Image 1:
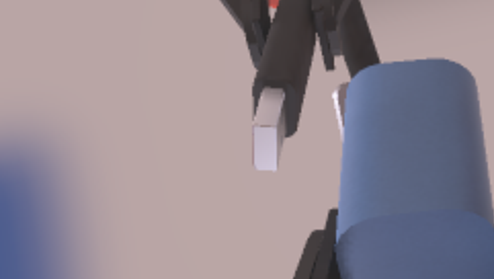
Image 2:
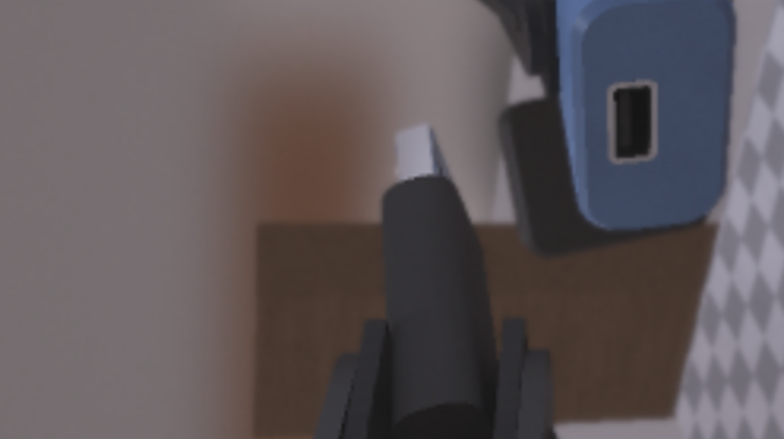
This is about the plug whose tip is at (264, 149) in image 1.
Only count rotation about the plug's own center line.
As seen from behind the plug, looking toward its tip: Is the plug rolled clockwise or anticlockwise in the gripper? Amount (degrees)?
anticlockwise, 12 deg
